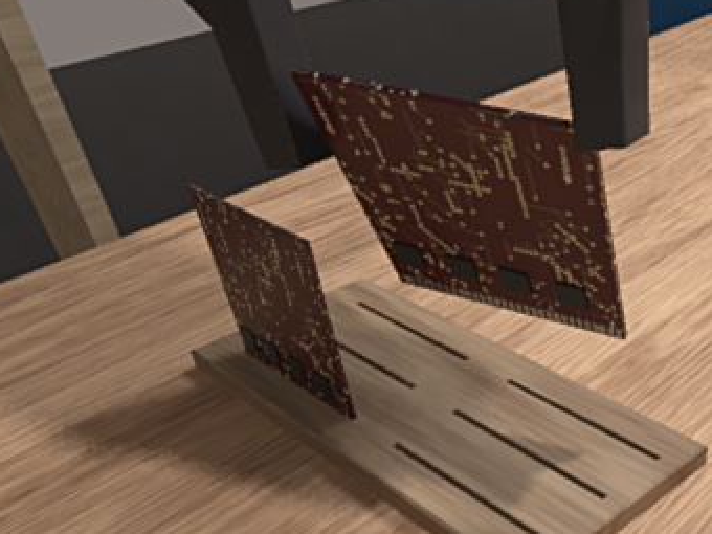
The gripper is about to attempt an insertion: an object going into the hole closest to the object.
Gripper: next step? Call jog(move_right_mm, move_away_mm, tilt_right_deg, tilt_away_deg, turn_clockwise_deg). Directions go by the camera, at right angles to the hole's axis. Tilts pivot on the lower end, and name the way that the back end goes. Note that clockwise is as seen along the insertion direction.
jog(0.0, 0.1, 9, 25, 19)
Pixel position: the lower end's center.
[510, 308]
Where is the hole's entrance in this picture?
[524, 450]
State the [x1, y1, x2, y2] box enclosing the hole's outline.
[452, 409, 605, 497]
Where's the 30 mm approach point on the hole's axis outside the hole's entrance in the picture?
[515, 357]
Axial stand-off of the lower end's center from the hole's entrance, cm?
4.36 cm
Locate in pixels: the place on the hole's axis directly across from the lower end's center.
[510, 308]
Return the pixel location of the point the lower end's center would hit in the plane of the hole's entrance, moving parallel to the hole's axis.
[524, 450]
